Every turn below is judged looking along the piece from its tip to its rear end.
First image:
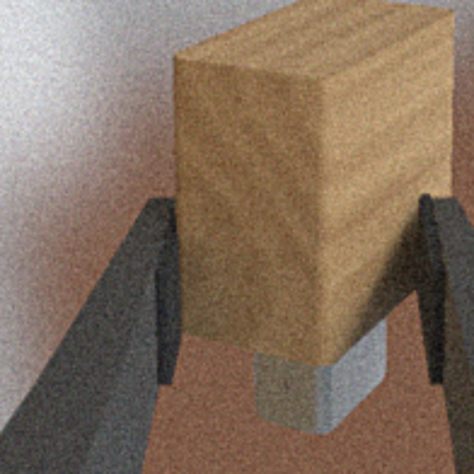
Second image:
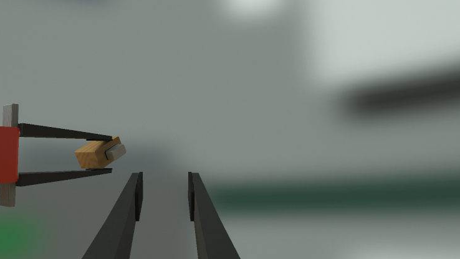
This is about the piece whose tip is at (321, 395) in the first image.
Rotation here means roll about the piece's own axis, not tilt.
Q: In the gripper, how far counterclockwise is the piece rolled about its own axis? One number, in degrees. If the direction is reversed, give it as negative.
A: 27
